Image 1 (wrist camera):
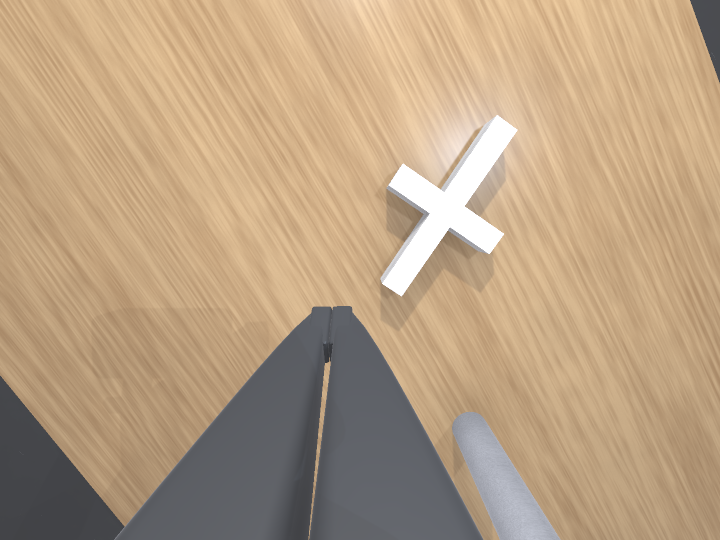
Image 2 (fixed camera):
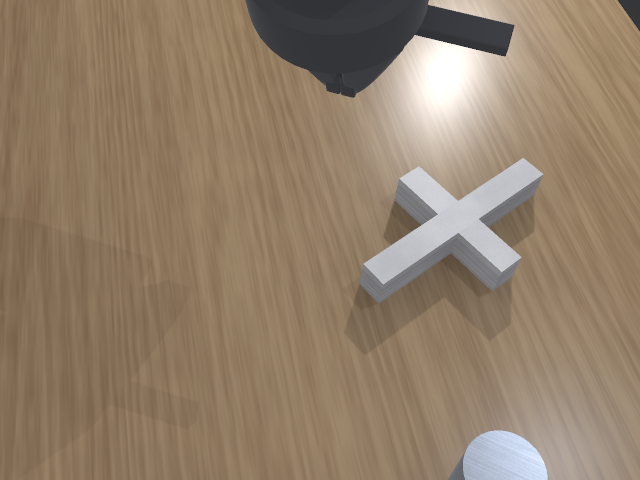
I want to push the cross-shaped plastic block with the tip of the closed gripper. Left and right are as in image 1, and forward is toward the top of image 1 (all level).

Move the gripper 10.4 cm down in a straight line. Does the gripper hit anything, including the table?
No
